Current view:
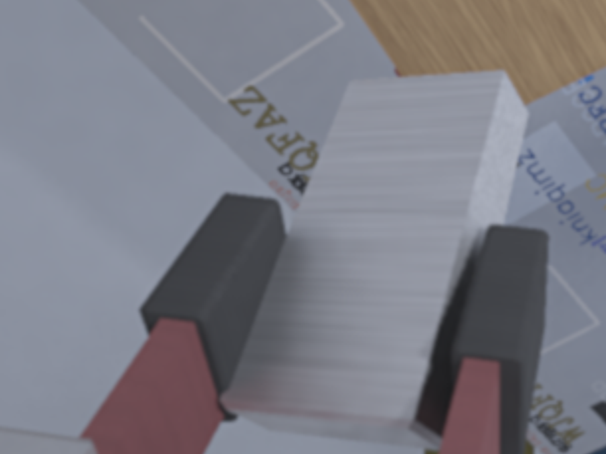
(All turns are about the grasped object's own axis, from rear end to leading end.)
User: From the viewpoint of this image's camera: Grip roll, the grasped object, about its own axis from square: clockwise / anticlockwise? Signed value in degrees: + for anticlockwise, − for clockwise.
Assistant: 17.6
